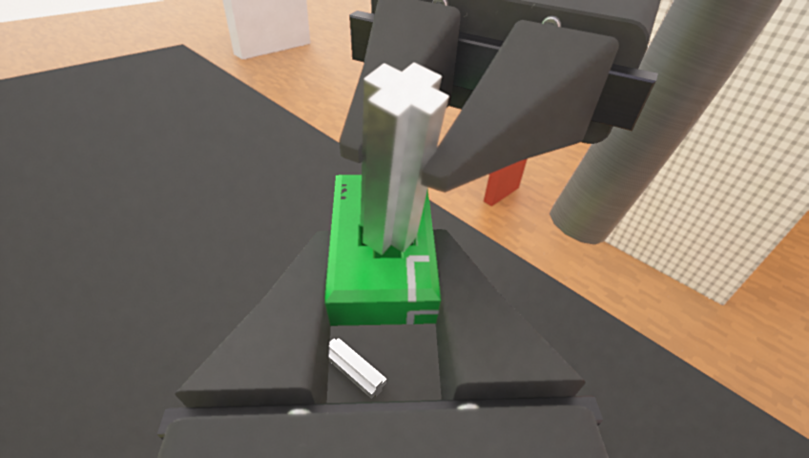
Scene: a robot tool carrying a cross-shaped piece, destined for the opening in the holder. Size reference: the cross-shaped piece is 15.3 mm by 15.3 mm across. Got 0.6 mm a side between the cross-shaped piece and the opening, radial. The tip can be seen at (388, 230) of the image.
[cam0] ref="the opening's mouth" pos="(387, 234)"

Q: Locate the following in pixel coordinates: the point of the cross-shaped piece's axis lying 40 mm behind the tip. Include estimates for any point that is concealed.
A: (401, 124)

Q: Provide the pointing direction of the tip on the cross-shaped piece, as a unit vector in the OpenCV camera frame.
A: [-0.09, 0.57, 0.82]

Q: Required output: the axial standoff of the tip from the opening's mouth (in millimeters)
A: 2.1 mm

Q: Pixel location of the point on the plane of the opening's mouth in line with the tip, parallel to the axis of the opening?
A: (388, 235)

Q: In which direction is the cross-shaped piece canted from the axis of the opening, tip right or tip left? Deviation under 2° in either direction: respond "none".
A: Left

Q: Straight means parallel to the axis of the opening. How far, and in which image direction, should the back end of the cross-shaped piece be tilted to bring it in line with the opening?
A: 4.0° to the left

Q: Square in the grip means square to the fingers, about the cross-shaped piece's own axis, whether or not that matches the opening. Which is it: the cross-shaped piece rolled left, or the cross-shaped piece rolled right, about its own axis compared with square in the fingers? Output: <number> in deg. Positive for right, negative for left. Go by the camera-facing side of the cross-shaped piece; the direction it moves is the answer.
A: -6.4

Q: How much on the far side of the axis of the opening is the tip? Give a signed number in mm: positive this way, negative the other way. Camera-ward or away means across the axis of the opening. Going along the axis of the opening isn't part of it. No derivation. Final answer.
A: -0.4

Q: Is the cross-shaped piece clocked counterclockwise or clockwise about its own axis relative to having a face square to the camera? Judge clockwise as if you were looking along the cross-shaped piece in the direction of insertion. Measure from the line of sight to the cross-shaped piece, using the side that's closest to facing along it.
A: Clockwise

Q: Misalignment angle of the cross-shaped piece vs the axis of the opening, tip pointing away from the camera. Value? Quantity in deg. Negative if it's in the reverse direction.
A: 5.0
